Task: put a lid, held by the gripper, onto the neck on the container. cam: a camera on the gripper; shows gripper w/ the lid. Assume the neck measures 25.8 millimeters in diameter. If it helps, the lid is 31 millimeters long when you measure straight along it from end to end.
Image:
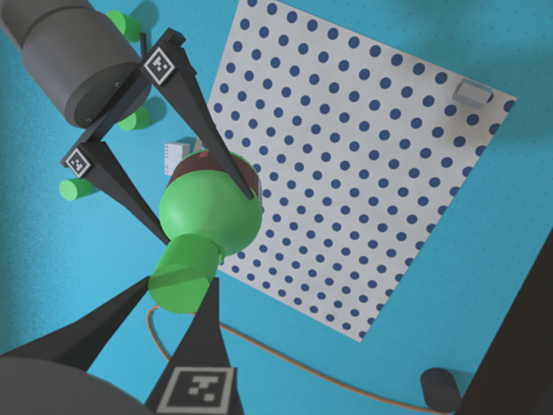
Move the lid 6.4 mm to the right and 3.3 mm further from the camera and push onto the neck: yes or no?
No. Swing the lid's back end 4° to the right and 9° further from the camera, pivoting on its leading end. Then make that move, and guide it straight on.

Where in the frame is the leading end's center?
(192, 256)

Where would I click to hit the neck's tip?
(204, 254)

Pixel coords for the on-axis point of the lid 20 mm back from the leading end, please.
(184, 277)

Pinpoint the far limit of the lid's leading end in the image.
(188, 277)

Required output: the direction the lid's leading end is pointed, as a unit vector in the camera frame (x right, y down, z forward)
[-0.01, -0.43, 0.90]

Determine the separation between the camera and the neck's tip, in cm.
21.0 cm

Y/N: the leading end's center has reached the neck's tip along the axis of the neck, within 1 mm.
No

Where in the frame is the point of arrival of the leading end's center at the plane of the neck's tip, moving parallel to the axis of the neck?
(194, 248)

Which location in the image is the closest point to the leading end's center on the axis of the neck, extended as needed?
(202, 262)
